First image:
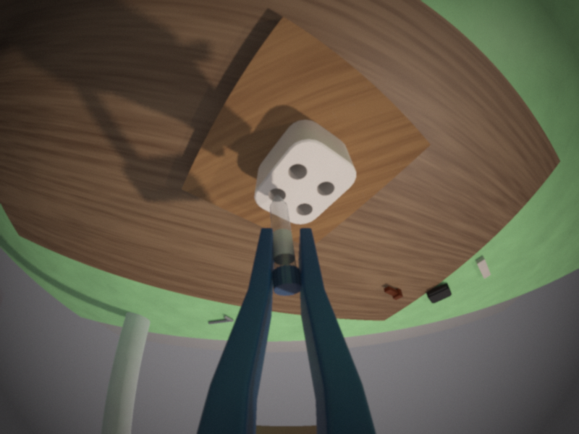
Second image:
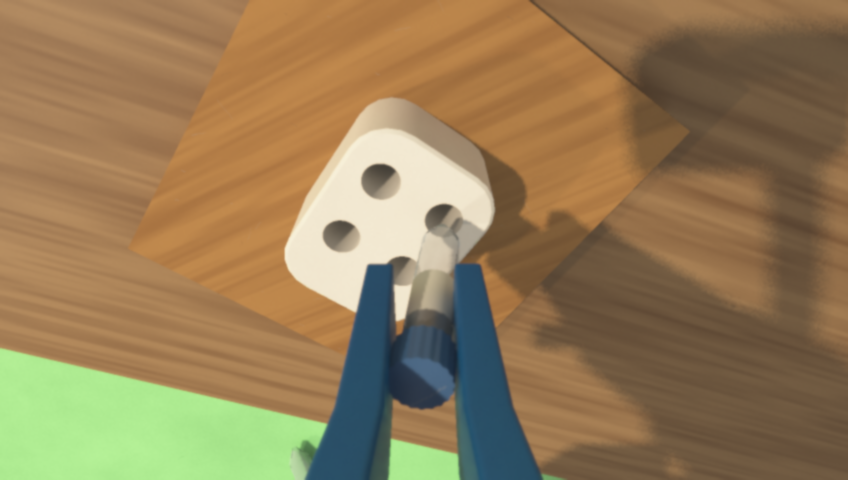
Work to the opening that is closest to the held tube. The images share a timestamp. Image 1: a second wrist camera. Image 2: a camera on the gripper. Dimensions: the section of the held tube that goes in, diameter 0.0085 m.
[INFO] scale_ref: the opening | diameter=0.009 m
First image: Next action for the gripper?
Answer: Tilt the held tube's back end 6 degrees to the left, pivoting on its leading end. Shift the held tube 0.8 mm away from the viewer. Then slide it straight in.
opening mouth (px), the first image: [277, 195]
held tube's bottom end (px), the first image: [277, 196]
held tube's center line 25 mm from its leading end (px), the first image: [281, 235]
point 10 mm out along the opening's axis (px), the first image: [276, 208]
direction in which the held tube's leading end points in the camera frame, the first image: [-0.10, -0.73, 0.68]
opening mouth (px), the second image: [443, 220]
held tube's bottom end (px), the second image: [442, 227]
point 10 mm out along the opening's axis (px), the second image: [445, 243]
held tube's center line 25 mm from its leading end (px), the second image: [433, 288]
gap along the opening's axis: 1.9 mm
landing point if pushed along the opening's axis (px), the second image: [442, 223]
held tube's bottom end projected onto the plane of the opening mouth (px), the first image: [277, 194]
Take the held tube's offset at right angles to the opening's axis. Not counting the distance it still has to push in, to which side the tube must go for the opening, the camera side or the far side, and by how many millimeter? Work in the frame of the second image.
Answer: To the camera side, 0.8 mm.
